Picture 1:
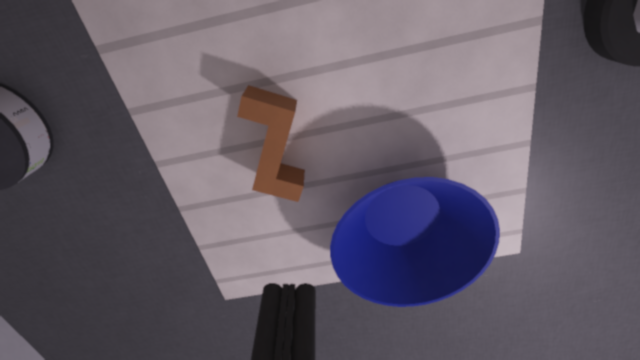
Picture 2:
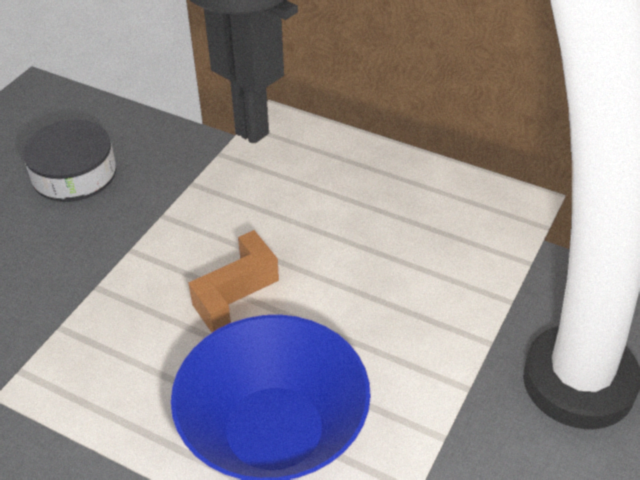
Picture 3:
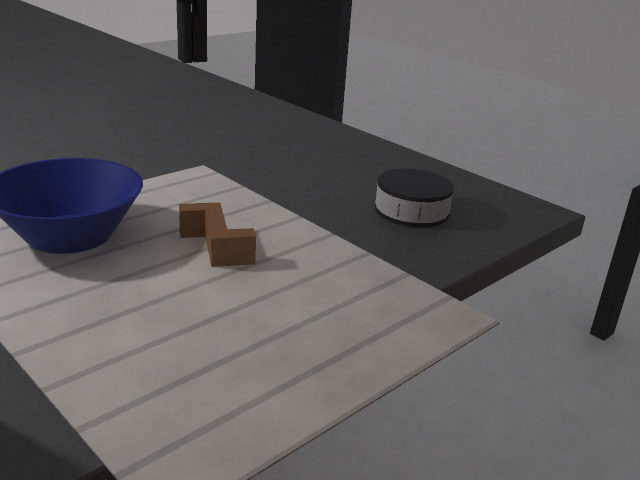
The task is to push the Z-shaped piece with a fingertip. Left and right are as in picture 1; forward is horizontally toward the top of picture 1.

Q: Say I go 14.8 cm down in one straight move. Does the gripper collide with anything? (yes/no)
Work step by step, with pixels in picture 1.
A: Path of the gripper's tip: [289, 299] to [302, 146]
Height above the table: 18.9 cm to 4.1 cm
Nothing is in the way.
Answer: no
